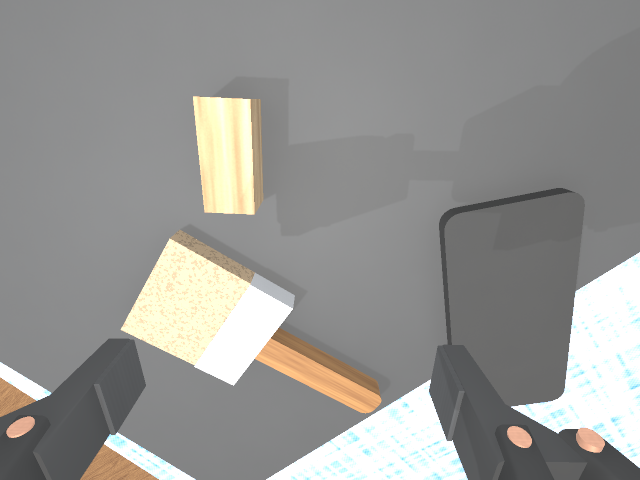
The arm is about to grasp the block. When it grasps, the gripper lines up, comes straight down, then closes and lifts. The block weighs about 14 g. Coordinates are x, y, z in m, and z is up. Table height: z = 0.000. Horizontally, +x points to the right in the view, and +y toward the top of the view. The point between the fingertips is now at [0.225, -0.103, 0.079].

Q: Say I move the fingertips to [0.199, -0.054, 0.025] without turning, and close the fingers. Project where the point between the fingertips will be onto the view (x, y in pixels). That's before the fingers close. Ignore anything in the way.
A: [231, 173]

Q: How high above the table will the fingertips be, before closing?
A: 0.025 m

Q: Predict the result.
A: The fingers miss it, and close on air.

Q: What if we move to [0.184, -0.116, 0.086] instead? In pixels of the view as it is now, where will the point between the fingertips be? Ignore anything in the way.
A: [152, 416]

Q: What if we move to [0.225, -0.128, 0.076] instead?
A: [290, 413]

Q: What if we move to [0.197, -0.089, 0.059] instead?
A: [210, 292]

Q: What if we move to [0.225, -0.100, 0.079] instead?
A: [286, 357]

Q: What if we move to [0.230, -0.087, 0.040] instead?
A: [307, 264]

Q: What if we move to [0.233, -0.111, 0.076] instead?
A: [312, 379]
